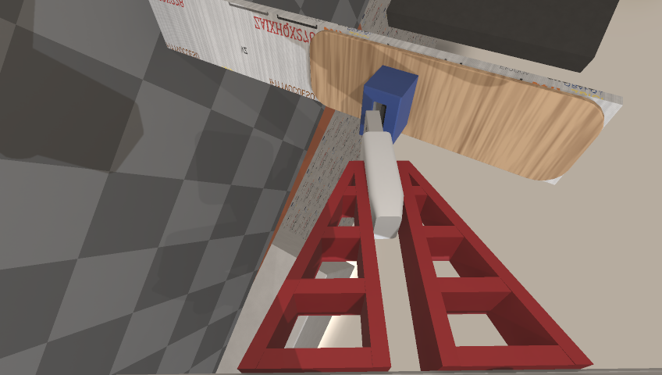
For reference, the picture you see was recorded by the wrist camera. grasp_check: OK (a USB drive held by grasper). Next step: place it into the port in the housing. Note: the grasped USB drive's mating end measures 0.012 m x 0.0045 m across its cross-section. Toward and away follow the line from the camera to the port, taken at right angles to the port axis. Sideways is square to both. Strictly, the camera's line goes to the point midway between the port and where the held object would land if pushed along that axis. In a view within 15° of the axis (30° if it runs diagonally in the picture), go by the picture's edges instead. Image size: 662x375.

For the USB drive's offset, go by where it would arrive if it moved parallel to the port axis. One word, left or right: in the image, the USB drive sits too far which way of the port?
left

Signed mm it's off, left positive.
1 mm

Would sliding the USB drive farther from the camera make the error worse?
Yes

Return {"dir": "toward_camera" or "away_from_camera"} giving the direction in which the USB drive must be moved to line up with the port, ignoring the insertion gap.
{"dir": "toward_camera"}

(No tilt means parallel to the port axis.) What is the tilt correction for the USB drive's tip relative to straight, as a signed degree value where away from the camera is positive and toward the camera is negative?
-15°

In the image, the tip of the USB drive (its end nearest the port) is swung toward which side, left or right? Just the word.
left

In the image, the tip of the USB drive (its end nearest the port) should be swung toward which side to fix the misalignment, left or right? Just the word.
right
